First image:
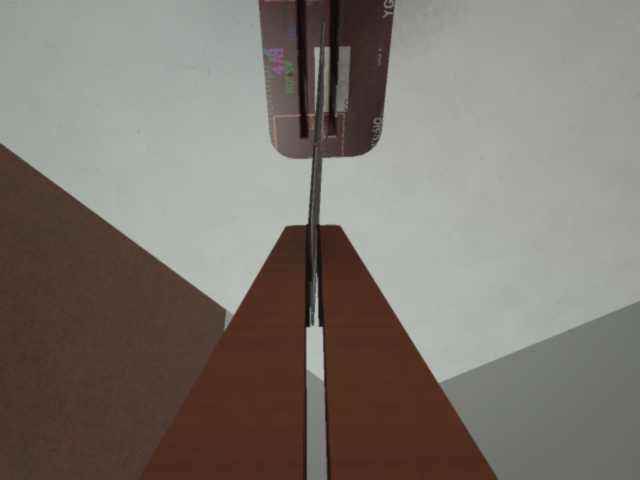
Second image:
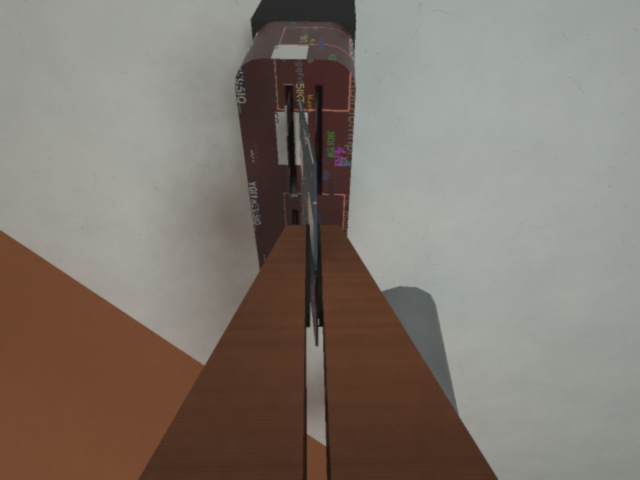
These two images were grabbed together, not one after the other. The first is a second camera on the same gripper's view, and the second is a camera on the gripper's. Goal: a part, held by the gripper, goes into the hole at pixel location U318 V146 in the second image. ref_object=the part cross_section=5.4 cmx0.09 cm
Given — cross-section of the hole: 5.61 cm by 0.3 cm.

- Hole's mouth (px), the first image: (302, 74)
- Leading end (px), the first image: (322, 87)
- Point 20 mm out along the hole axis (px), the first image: (305, 93)
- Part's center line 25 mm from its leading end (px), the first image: (320, 131)
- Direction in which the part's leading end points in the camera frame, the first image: [0.04, -0.81, 0.58]
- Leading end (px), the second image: (301, 162)
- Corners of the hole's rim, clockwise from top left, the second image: (315, 86), (322, 86), (321, 196), (315, 195)
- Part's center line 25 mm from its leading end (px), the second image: (304, 182)
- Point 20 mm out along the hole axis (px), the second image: (316, 170)
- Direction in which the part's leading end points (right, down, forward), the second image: [-0.08, -0.47, 0.88]
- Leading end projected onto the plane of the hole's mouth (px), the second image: (303, 145)
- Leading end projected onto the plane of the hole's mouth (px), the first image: (319, 74)

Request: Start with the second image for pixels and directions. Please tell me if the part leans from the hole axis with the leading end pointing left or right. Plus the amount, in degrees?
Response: 5° left

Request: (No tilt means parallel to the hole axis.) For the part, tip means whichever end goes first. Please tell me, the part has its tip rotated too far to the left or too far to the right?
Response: Too far to the left.

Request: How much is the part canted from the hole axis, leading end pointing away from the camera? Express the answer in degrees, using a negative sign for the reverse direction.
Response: 15

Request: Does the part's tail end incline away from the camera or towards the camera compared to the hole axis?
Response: Towards
